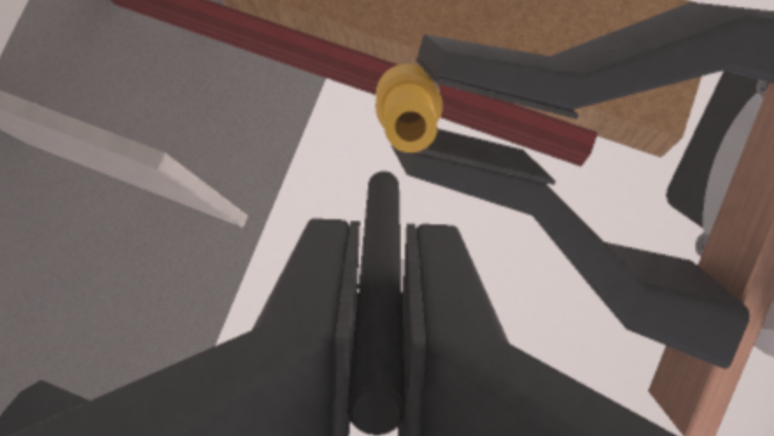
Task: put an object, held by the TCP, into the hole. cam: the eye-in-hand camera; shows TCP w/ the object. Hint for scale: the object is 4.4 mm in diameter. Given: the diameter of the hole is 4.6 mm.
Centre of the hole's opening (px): [410, 126]
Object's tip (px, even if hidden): [383, 184]
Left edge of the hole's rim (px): [394, 126]
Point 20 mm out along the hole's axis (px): [414, 164]
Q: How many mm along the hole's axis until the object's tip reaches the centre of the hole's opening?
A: Can't tell exactly from nearly end-on: about 0 to 12 mm. A side view would help.
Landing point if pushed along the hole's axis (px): [384, 168]
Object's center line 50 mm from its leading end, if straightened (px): [378, 369]
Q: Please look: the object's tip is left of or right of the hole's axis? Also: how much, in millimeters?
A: Left, 3.8 mm
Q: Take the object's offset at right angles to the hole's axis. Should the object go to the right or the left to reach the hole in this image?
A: The right
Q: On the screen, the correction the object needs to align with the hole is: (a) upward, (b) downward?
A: (a) upward
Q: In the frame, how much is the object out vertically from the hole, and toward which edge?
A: 6.3 mm, toward the bottom edge
